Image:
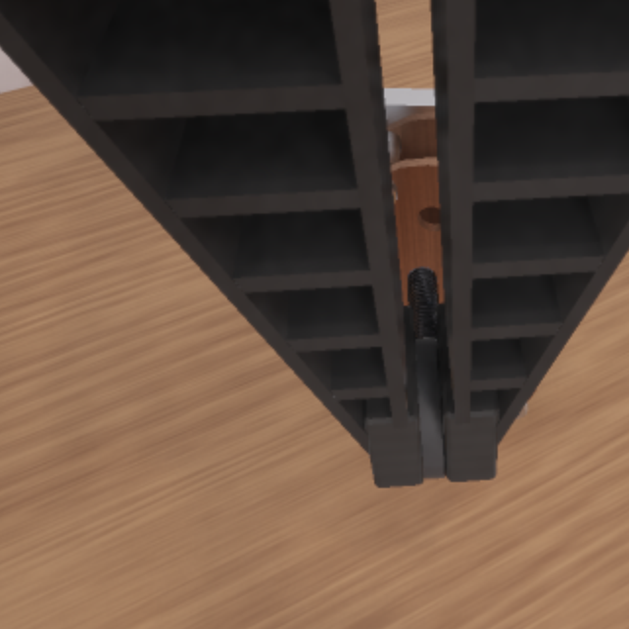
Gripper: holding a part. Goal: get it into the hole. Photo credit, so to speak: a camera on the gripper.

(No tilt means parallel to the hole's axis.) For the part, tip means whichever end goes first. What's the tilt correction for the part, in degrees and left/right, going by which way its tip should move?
8° right
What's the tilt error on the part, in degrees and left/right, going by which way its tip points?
8° left
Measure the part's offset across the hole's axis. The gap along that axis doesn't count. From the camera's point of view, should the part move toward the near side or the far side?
Toward the far side.
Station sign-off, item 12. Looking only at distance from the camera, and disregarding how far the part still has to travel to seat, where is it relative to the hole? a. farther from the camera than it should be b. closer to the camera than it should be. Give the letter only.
b
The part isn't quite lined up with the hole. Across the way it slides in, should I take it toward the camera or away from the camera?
away
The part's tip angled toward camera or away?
away
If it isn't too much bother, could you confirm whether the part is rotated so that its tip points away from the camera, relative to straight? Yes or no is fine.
Yes
